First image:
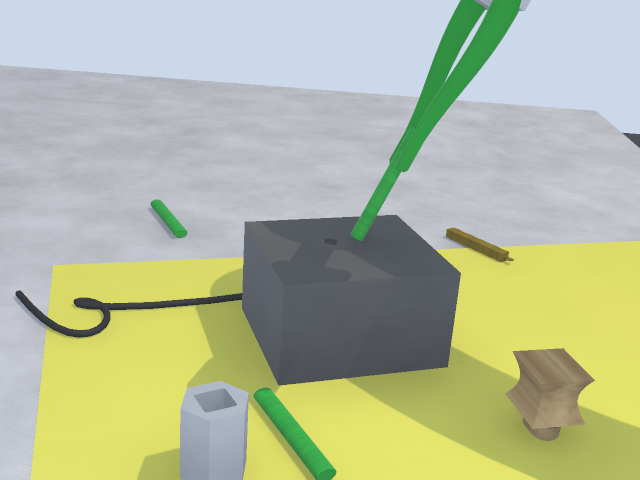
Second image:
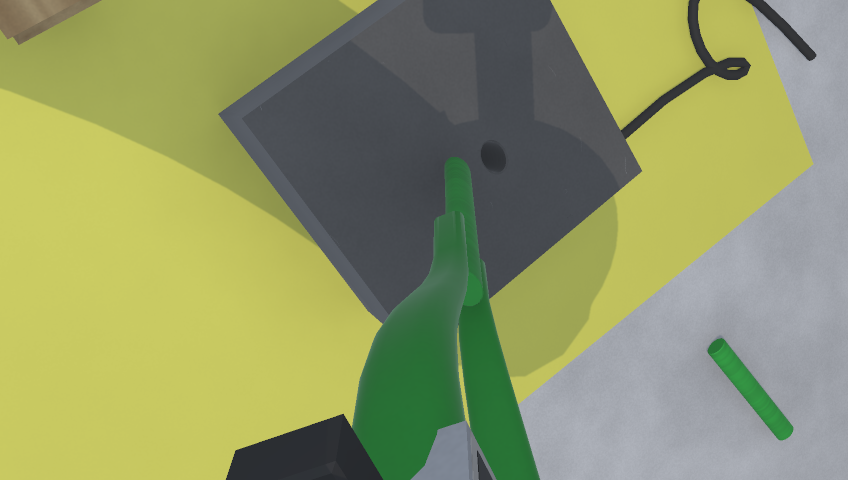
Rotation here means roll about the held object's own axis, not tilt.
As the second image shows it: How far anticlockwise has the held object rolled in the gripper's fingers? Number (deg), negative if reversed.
5

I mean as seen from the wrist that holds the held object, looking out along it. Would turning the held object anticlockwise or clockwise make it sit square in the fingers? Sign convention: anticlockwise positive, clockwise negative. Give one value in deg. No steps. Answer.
-5
